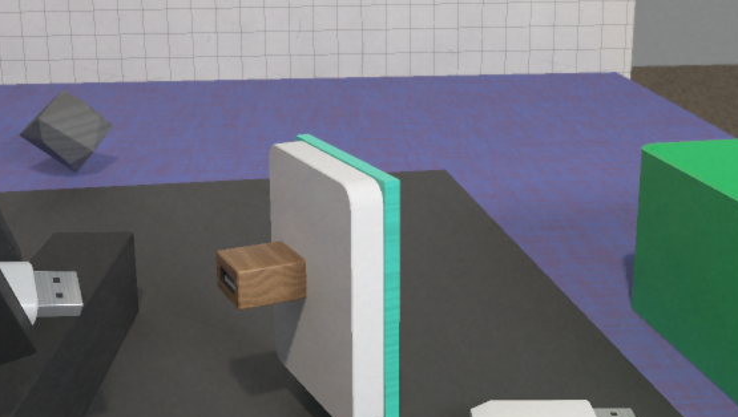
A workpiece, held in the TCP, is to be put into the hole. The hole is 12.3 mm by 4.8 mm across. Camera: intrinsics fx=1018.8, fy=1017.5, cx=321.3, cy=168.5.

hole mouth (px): [227, 280]
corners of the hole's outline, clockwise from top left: [219, 265], [234, 279], [234, 295], [220, 281]
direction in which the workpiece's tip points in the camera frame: [0.88, 0.05, 0.47]
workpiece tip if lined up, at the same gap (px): [80, 305]
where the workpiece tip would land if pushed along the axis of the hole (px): [224, 269]
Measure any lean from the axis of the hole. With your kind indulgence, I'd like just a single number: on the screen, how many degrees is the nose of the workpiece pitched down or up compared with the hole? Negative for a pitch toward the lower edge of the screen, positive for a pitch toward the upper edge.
-9°
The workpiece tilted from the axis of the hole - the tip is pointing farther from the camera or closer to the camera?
farther
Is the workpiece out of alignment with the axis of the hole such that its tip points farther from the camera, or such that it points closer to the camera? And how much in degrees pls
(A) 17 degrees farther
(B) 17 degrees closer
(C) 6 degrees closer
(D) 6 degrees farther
D
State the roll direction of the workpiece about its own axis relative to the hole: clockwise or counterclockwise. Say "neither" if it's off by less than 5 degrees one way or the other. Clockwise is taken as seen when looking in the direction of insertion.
clockwise
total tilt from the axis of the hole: 11 degrees
